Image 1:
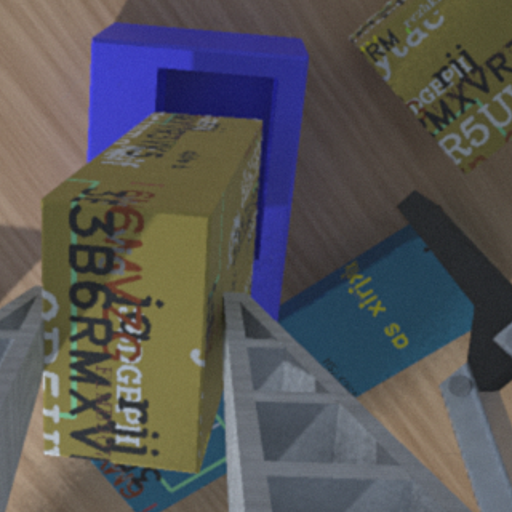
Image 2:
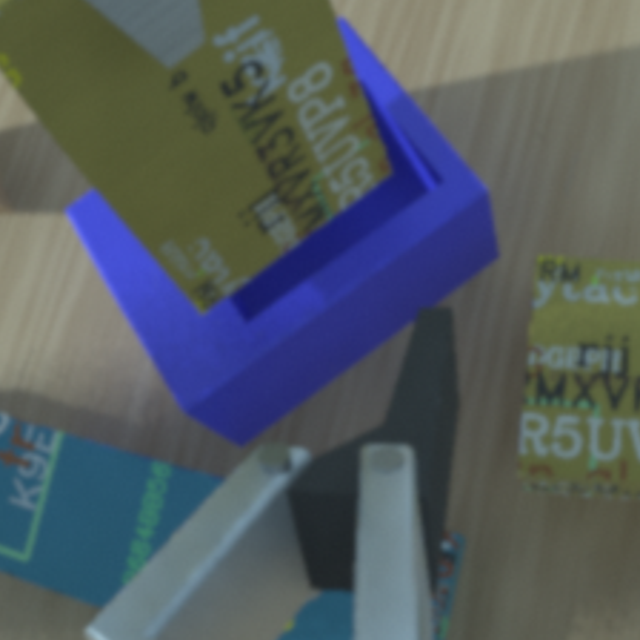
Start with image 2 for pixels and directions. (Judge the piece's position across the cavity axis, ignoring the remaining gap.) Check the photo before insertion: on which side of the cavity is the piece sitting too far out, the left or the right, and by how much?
The left, 6.1 mm
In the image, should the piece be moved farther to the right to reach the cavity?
Yes
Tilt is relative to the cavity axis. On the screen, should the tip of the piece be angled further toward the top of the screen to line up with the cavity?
Yes
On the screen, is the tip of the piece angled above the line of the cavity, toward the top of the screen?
No
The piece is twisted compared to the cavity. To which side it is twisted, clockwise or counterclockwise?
Counterclockwise
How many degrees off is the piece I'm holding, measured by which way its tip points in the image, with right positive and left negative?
2°
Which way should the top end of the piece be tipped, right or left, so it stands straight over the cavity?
It should be tipped right.
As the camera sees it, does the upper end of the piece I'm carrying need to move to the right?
Yes
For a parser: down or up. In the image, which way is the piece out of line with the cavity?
down
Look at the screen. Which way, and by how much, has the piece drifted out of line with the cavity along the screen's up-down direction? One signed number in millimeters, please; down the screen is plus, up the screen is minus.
+4.2 mm
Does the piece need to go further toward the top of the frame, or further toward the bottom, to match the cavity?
Further toward the top
